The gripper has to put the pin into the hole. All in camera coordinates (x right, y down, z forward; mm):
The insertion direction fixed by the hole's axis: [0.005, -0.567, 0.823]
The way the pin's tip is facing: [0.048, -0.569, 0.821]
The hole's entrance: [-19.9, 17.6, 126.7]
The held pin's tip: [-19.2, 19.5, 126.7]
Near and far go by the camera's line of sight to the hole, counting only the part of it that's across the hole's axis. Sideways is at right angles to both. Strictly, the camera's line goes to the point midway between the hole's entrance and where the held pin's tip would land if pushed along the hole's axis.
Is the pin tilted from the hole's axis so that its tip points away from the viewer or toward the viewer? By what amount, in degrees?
toward, 1 degree

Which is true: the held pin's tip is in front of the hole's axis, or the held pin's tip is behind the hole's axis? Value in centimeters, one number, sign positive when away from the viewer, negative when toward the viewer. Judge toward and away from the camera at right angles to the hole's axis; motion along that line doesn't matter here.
+0.14

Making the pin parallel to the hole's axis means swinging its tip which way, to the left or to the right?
left

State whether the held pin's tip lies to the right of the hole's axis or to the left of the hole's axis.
right
